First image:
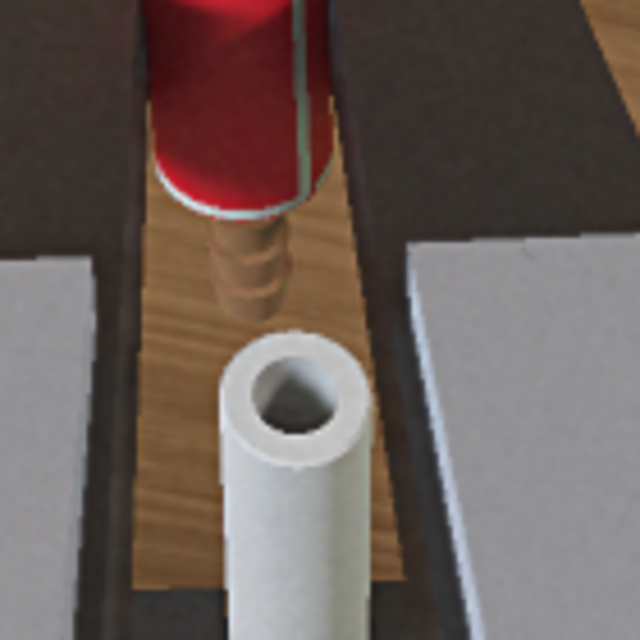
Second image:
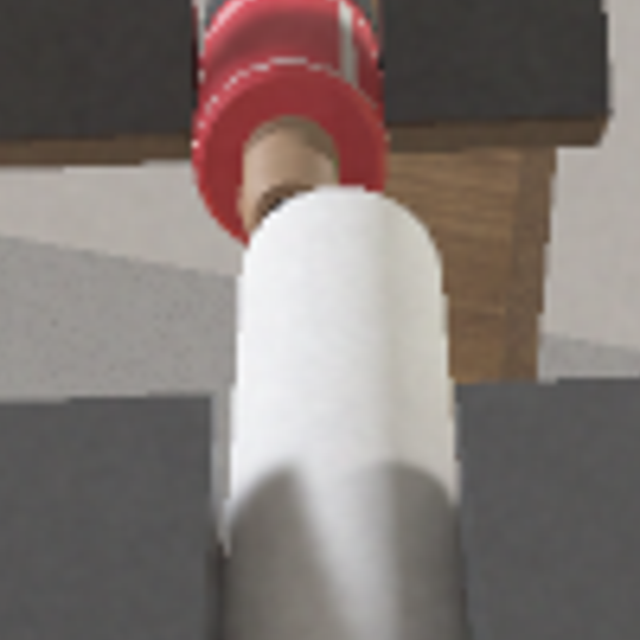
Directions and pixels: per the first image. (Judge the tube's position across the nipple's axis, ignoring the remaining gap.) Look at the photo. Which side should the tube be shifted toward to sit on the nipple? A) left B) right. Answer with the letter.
A
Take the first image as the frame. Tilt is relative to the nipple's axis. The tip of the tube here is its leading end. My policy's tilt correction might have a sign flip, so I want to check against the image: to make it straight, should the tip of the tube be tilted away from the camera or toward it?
The tip should be tilted away from the camera.
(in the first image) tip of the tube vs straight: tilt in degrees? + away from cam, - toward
-6°
